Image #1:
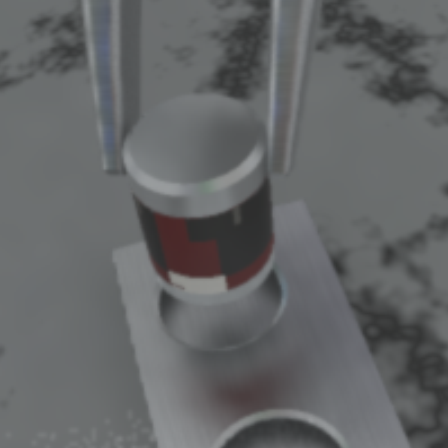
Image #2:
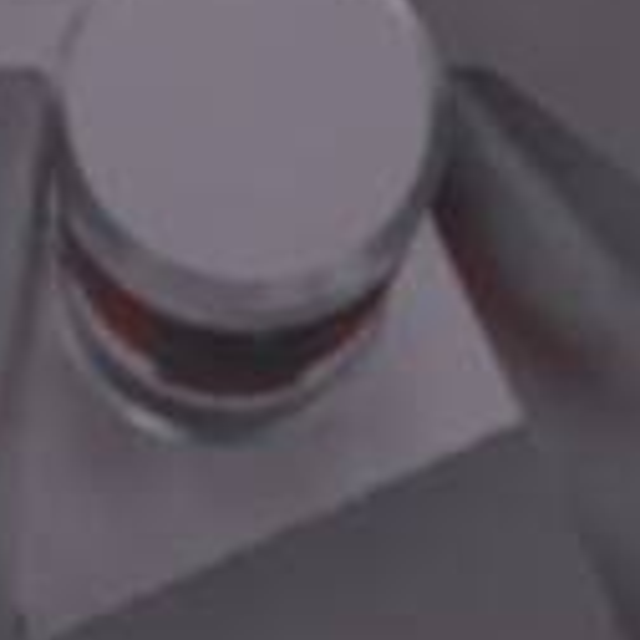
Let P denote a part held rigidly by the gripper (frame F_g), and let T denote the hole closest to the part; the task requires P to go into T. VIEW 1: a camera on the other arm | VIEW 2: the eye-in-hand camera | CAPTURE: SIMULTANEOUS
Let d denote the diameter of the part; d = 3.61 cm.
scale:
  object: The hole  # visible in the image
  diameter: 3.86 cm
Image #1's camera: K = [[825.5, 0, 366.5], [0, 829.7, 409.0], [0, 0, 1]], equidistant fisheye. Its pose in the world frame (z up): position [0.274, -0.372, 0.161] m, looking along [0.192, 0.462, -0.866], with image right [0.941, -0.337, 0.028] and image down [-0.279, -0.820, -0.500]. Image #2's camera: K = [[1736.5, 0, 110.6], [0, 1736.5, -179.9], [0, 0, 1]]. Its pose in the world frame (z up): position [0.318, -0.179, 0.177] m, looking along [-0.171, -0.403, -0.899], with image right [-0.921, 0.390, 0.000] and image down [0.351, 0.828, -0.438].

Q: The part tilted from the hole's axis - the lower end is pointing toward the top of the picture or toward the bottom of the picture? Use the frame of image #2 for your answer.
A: Down
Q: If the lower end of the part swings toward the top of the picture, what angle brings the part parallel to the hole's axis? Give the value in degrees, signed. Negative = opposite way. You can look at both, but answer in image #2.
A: +3
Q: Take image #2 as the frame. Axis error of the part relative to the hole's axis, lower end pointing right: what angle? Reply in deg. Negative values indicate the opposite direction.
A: +1
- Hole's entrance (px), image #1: (219,294)
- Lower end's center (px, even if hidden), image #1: (213,257)
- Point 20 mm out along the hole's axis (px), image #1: (211,251)
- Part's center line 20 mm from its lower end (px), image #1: (206,213)
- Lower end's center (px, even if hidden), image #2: (226,245)
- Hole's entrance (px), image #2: (218,265)
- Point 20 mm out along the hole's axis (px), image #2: (228,228)
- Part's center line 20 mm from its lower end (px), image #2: (233,194)
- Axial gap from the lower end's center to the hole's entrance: 15.9 mm
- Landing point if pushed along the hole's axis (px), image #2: (218,274)
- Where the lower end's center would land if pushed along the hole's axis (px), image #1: (220,291)
